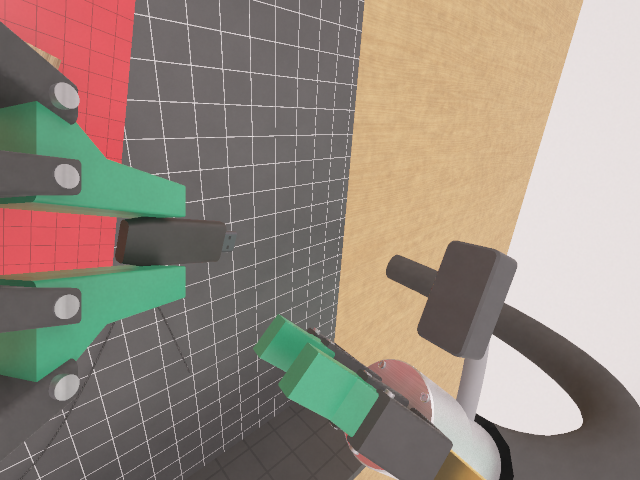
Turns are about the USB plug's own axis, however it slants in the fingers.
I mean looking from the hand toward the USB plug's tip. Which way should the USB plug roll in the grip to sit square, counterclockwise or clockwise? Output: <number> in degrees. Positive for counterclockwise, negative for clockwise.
19

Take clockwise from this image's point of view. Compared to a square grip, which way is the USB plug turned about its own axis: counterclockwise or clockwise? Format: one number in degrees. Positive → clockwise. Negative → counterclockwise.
19

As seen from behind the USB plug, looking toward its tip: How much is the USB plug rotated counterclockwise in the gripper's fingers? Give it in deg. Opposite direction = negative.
-19

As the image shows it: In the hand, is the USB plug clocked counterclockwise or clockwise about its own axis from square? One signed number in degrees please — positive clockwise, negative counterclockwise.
19
